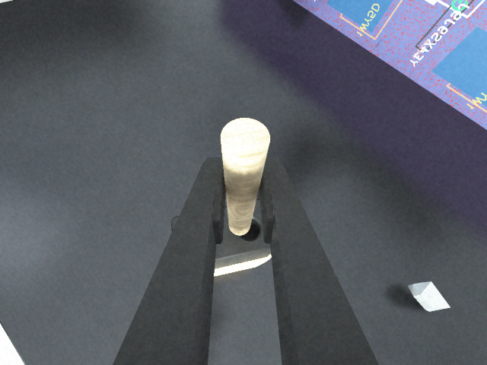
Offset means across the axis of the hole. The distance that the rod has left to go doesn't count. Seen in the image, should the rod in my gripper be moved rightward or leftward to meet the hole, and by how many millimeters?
Rightward, 6.2 mm
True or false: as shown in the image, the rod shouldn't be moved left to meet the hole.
True
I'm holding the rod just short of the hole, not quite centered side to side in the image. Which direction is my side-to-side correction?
Rightward.
